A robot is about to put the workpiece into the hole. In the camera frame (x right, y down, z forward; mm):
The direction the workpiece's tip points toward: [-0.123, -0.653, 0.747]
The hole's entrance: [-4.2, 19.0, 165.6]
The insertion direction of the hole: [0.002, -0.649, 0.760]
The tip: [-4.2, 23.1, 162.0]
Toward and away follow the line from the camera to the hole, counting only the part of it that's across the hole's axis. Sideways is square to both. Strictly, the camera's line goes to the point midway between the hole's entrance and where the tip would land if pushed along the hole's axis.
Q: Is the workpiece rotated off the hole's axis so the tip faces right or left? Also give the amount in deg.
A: left, 7°
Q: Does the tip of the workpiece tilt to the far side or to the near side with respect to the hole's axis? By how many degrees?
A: 0°
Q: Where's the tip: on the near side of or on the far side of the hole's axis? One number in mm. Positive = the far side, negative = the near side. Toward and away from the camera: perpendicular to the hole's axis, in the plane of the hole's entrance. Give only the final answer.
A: 0.7
